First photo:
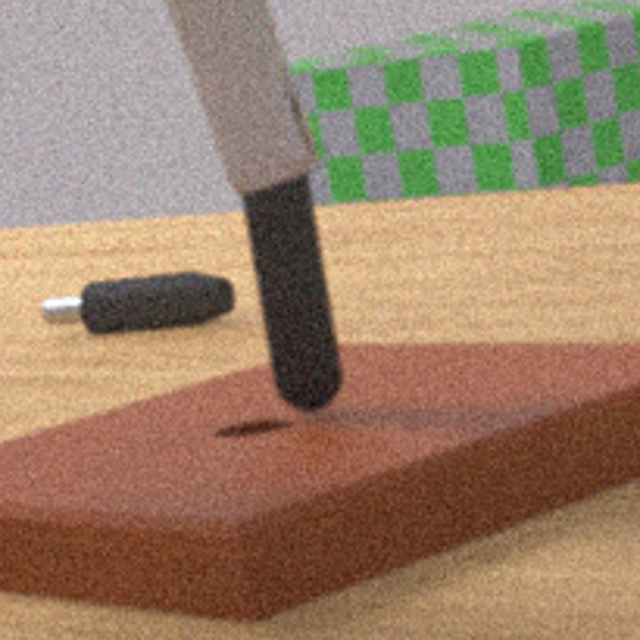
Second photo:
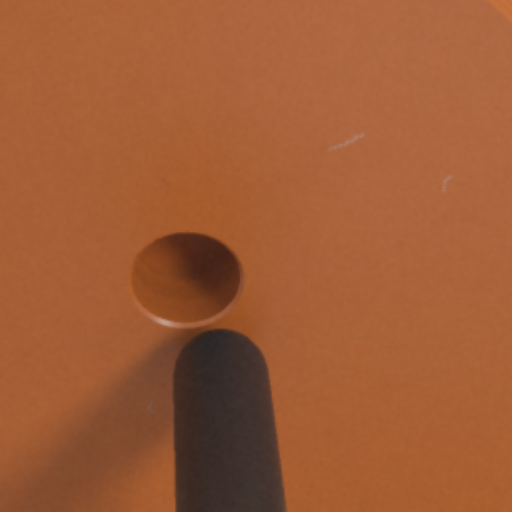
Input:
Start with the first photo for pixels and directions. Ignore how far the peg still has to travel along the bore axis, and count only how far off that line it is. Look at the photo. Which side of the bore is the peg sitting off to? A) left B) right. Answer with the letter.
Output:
B

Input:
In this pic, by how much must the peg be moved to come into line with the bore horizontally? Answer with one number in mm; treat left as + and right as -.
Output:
+7.7 mm

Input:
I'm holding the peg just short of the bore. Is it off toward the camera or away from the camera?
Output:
It's off away from the camera.
